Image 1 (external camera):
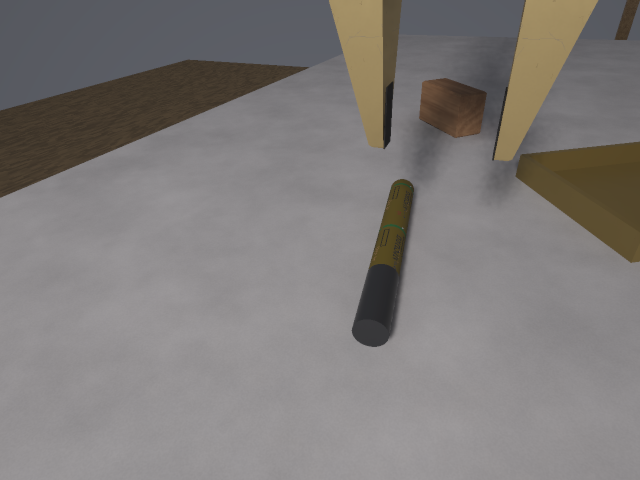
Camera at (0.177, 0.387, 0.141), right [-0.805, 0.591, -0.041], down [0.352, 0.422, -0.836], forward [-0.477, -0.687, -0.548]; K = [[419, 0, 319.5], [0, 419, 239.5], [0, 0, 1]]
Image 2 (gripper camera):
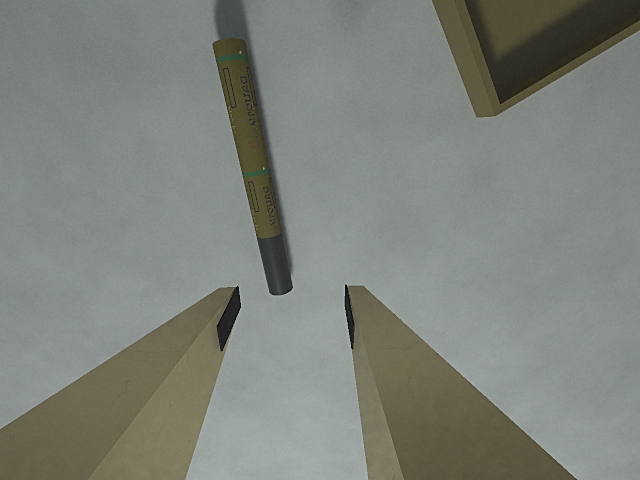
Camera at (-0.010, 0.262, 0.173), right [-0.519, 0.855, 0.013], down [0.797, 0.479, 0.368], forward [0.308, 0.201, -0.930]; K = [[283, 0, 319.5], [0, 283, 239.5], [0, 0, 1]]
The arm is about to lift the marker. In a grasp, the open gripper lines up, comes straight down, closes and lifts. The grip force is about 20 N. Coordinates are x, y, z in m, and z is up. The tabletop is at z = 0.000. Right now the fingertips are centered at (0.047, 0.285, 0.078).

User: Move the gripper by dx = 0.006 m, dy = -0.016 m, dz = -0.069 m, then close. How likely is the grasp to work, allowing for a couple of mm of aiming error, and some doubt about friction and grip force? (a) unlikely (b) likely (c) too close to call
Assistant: c

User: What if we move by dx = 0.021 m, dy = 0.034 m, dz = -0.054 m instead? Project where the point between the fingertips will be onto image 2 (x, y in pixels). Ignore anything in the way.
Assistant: (331, 297)

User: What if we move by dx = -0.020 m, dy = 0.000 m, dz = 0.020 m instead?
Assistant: (319, 284)

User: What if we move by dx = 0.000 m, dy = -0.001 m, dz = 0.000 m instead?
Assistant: (289, 294)

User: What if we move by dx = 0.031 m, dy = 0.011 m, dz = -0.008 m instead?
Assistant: (281, 346)
